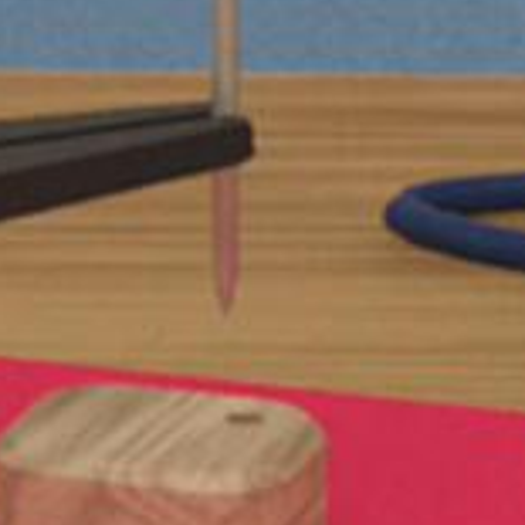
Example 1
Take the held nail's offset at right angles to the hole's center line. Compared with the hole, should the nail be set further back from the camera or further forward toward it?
Further forward
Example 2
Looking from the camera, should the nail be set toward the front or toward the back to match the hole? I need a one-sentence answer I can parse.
It should be set toward the front.
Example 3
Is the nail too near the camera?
No
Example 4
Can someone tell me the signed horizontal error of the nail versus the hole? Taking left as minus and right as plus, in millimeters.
-2 mm
